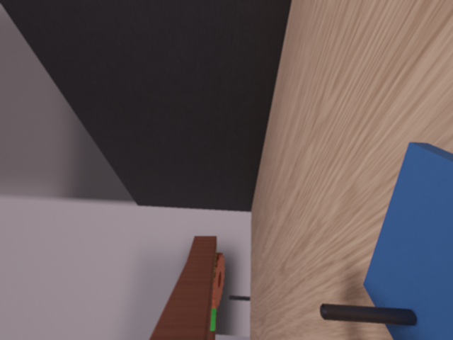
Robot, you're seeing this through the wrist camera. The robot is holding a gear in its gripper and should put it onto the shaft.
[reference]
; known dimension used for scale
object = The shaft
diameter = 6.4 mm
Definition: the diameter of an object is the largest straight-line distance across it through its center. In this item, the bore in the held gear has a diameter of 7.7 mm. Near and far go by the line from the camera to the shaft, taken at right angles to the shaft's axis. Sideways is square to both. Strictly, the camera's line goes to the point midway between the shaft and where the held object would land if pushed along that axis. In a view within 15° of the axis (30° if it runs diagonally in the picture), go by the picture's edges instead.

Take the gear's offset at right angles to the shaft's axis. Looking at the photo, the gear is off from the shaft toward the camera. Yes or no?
No

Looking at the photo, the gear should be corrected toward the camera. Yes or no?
Yes

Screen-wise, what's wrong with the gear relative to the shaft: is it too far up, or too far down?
It's too far up on the screen.

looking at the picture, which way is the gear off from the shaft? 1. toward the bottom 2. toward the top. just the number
2

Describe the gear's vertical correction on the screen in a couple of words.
Move it down

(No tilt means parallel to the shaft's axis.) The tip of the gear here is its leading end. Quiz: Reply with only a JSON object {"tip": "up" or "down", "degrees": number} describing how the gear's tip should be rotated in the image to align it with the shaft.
{"tip": "up", "degrees": 3}

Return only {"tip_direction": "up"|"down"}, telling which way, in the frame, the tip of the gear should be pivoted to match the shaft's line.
{"tip_direction": "up"}

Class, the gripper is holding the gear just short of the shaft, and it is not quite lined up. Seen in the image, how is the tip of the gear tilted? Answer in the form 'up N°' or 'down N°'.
down 3°

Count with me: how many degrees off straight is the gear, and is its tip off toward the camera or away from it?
8 degrees, toward the camera.

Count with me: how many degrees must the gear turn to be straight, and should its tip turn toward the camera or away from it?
8 degrees, away from the camera.
